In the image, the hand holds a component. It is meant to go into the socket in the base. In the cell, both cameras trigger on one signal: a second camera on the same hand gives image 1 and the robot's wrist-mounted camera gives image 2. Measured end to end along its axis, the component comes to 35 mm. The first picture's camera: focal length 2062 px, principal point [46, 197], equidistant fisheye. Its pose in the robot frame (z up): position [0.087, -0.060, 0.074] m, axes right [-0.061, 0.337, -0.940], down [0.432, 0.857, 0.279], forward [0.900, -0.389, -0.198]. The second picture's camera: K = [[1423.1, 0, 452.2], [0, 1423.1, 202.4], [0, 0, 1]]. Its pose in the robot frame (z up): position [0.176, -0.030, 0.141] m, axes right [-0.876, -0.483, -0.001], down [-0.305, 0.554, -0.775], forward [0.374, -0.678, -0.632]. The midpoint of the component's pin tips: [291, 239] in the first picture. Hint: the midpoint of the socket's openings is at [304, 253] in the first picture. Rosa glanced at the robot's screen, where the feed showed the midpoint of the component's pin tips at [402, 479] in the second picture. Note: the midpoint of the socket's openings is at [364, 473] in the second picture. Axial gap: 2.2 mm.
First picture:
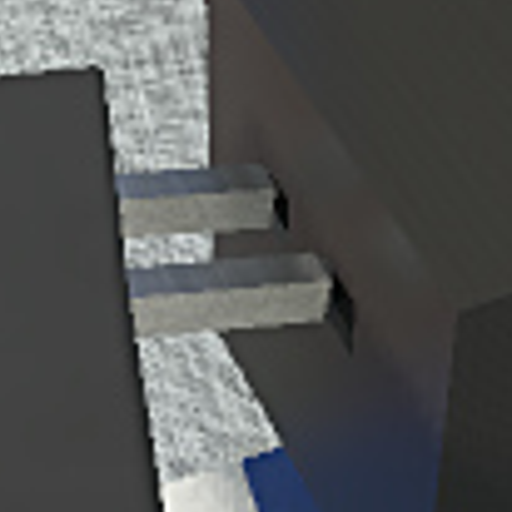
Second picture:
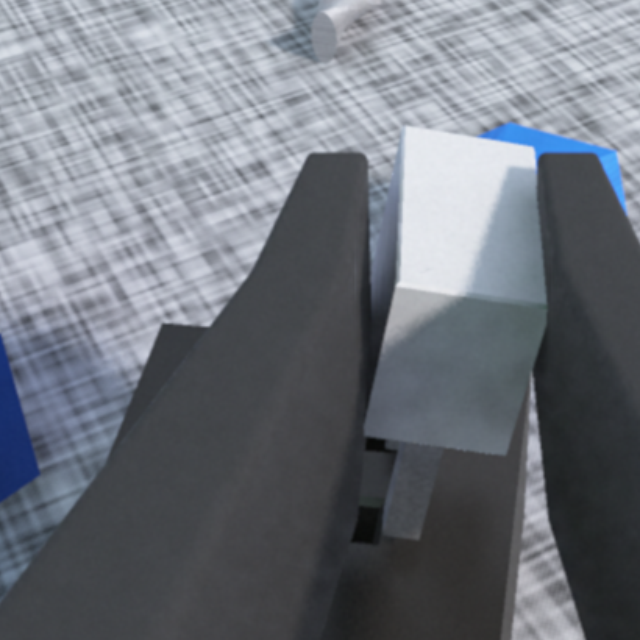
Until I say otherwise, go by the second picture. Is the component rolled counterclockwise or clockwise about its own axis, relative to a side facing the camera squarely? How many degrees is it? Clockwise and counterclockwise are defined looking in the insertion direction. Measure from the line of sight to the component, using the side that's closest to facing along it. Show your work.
Across its leading end, its midline runs from [385, 477] to [419, 482]
Square to the camera, that would run from [385, 475] to [419, 484]
So it's rolled about 9° counterclockwise
Answer: counterclockwise, 9 deg

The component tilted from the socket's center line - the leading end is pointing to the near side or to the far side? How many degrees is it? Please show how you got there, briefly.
If it were straight, the component would be seen about 40° from end-on
It's seen about 45° from end-on
Its tail end leans 45 - 40 = 5° to the far side, so its leading end points to the near side
Answer: near side, 5 deg

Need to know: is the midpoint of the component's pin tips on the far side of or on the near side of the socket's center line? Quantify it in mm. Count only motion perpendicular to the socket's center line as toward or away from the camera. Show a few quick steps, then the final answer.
The second picture: leading end at [402, 479], socket at [364, 473]
The first picture: leading end at [291, 239], socket at [304, 253]
Let g be the gap along the axis, d the offset away from the second picture's camera, and s the offset to the right in the second picture
s ≈ 3.9 mm
In the second picture it looks -1.0 mm out along the axis: 0.64 g + 0.76 d - 0.02 s = -1.0
In the first picture it looks 0.6 mm out along the axis: 0.95 g + 0.24 d - 0.18 s = 0.6
Solving: g = 2.1 mm, d = -3.0 mm
Answer: near side, 3.0 mm

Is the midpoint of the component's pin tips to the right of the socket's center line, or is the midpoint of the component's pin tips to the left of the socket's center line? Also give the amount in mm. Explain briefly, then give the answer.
Leading end at [402, 479], socket at [364, 473]
Gap along the axis ≈ 2.2 mm
Pushed straight in, it lands at [402, 493]
Its miss has a component of 37.9 px right
Scale that way ≈ 9.59 px/mm
Offset = 37.9 / 9.59 = 4.0 mm
Answer: right, 4.0 mm

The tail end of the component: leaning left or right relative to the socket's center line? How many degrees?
right, 12 deg

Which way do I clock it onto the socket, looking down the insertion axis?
Clockwise
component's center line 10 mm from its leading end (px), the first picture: [165, 249]
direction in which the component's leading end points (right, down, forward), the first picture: [0.97, -0.07, 0.25]
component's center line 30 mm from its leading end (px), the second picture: [461, 248]
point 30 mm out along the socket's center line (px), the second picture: [350, 259]
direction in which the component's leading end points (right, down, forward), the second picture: [-0.20, 0.81, 0.55]
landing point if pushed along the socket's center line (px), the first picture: [317, 231]
